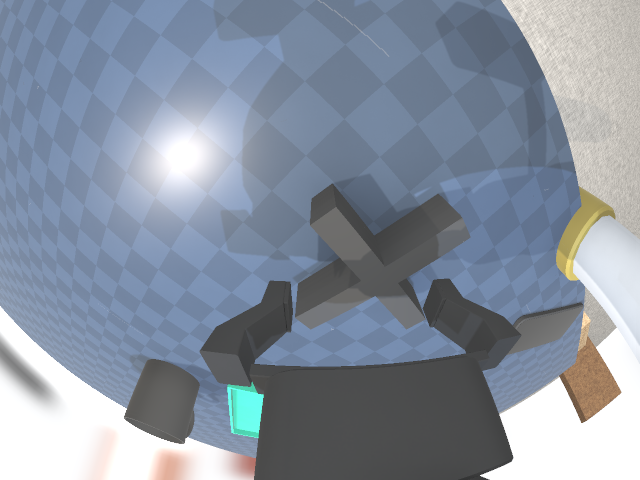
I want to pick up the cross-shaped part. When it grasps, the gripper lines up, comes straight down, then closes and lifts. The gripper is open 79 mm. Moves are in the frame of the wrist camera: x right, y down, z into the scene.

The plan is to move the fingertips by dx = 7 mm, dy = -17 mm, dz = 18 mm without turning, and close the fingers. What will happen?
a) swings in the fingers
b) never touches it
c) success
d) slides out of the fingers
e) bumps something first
c

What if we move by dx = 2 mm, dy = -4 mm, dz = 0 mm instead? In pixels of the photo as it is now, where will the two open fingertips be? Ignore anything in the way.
(295, 289) and (430, 287)

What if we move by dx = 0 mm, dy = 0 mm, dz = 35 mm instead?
(297, 286) and (408, 284)

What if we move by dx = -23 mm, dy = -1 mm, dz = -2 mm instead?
(250, 294) and (391, 295)

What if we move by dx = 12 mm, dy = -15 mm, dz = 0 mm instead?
(312, 271) and (445, 269)

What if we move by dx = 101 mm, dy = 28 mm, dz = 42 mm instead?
(429, 316) and (504, 307)

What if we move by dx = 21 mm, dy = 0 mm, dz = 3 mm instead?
(328, 295) and (454, 291)

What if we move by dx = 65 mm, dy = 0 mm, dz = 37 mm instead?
(390, 284) and (480, 280)

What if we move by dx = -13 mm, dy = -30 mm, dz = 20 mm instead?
(275, 242) and (398, 242)
